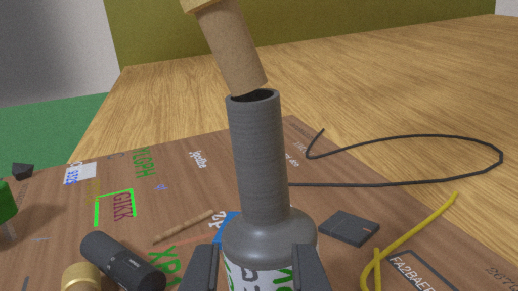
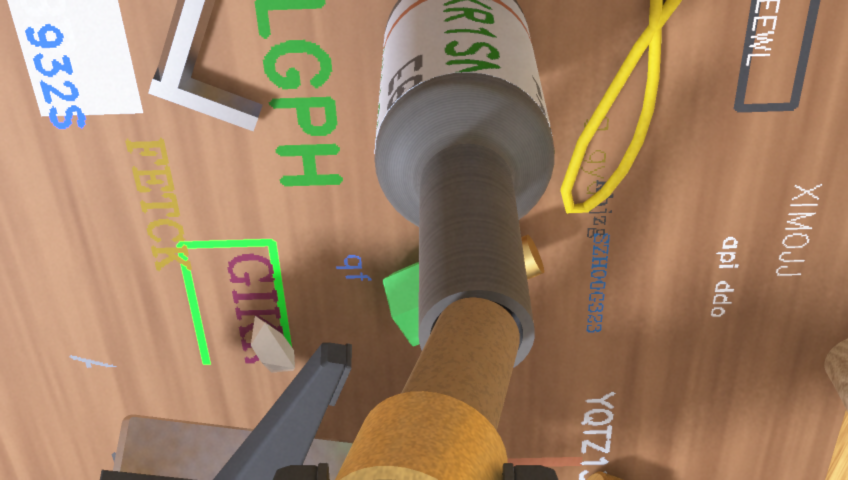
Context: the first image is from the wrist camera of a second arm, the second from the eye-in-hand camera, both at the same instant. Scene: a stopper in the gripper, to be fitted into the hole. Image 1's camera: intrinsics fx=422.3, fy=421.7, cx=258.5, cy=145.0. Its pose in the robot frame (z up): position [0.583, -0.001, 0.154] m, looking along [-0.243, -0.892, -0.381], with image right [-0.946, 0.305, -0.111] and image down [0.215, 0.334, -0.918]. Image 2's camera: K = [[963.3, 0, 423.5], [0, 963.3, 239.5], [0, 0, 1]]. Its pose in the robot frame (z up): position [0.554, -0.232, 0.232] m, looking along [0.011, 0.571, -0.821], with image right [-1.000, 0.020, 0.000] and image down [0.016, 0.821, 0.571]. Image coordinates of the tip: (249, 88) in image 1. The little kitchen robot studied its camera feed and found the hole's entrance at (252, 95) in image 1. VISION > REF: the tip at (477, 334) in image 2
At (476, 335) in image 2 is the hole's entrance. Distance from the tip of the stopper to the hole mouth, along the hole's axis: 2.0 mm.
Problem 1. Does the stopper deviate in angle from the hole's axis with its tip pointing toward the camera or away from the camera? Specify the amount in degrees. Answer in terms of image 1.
toward, 5°
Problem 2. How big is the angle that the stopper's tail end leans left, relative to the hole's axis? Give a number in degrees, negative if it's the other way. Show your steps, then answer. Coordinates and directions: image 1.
Tip at (249, 88)
20 mm back along its center line: (226, 31)
If it were straight, that would be at (242, 27)
The difference has a component of 16.8 px left
At about 3.12 px/mm, that's 16.8 / 3.12 = 5.4 mm
Its tail end leans asin(5.4 / 20) = 16° that way, so its tip points right
So: 16
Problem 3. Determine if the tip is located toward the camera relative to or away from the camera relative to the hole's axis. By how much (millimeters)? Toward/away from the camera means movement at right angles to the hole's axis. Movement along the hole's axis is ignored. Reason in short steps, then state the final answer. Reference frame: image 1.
Image 1: tip at (249, 88), hole at (252, 95)
Image 2: tip at (477, 334), hole at (476, 335)
Let g be the gap along the axis, d the offset away from image 1's camera, and s the offset to the right in image 1
s ≈ -0.5 mm
In image 1 it looks 2.4 mm out along the axis: 0.96 g + 0.27 d = 2.4
In image 2 it looks -0.2 mm out along the axis: 0.65 g - 0.72 d + 0.24 s = -0.2
Solving: g = 2.0 mm, d = 1.9 mm
So: away, 1.9 mm
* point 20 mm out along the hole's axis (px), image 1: (244, 34)
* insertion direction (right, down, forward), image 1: [0.11, 0.92, 0.38]
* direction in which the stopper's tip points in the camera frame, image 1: [0.38, 0.88, 0.29]
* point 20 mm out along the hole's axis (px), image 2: (482, 428)
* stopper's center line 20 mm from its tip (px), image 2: (449, 409)
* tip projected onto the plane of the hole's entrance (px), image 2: (477, 326)
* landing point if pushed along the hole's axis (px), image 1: (250, 94)
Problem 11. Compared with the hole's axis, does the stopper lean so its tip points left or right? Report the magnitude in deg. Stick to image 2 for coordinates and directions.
right, 13°
